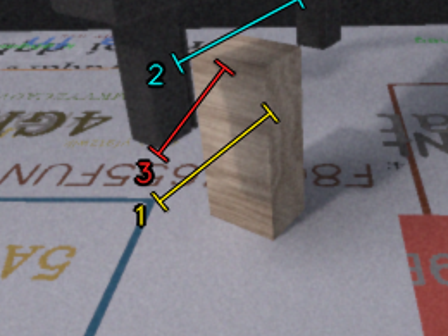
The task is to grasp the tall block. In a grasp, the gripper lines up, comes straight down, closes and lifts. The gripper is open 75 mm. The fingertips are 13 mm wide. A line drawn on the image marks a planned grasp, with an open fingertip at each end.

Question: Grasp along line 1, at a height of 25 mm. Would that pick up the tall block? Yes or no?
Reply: Yes
